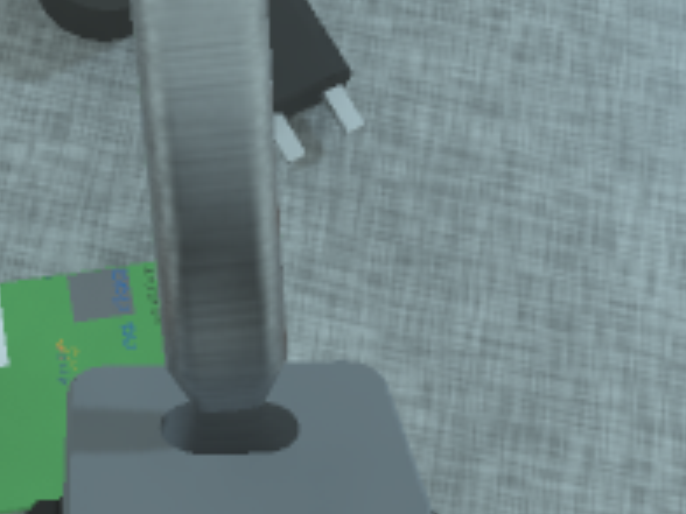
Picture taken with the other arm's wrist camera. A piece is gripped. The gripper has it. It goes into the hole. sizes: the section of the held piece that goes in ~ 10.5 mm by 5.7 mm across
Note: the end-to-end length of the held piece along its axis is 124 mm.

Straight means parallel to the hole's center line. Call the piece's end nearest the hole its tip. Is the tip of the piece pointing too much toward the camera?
Yes
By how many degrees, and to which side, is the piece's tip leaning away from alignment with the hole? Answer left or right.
6 degrees, right
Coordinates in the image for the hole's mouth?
(229, 426)
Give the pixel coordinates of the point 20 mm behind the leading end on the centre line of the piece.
(212, 179)
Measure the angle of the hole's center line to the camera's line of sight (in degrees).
52°
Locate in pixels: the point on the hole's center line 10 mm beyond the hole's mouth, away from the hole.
(232, 331)
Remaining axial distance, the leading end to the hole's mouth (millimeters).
3.3 mm
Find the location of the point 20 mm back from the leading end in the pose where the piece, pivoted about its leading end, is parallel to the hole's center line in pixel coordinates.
(236, 193)
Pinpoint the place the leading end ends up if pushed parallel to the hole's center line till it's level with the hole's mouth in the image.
(228, 431)
